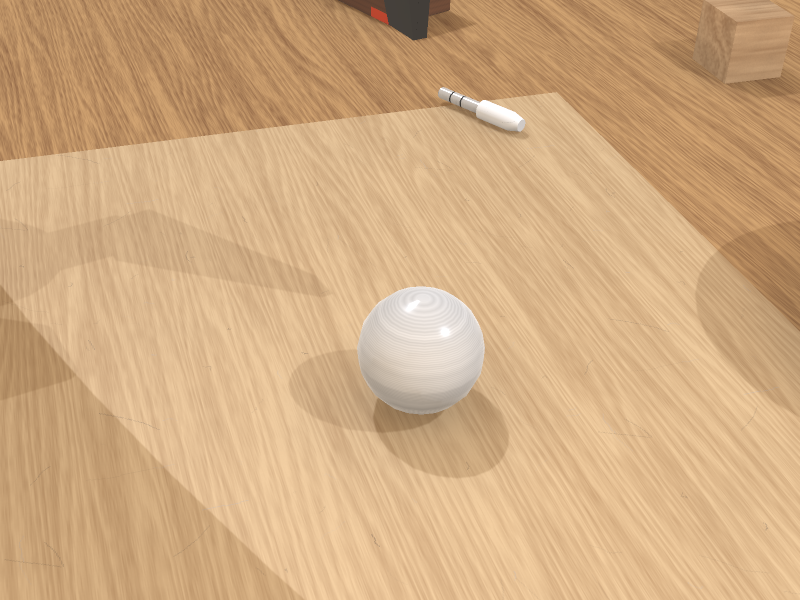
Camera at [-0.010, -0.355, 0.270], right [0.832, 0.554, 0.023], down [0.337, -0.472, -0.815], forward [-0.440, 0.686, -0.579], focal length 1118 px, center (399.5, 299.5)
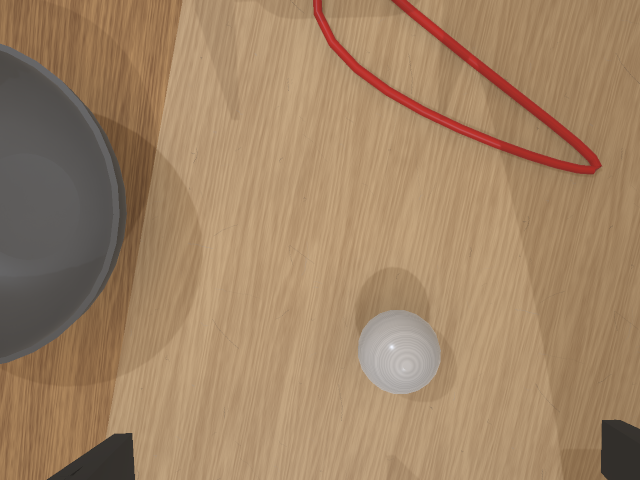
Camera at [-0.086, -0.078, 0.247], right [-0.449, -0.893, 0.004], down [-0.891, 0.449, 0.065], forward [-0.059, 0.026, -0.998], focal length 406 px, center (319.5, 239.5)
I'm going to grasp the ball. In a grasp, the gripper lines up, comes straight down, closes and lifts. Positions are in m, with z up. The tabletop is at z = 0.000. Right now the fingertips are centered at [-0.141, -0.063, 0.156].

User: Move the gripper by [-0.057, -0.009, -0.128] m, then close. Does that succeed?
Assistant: No
